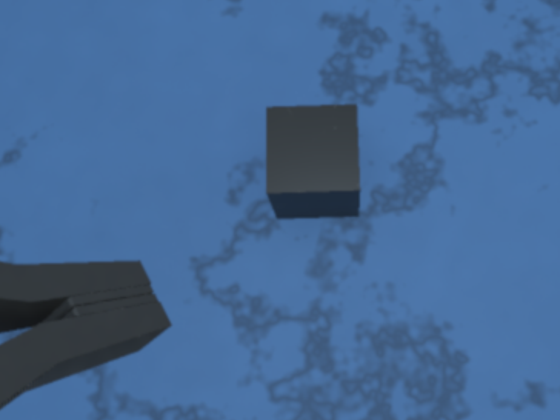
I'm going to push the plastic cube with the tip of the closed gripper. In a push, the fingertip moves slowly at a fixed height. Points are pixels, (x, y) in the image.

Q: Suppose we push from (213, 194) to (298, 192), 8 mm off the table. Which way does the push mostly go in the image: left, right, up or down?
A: right

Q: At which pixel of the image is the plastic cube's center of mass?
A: (315, 164)

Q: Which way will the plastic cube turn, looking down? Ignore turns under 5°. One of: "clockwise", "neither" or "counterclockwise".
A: counterclockwise
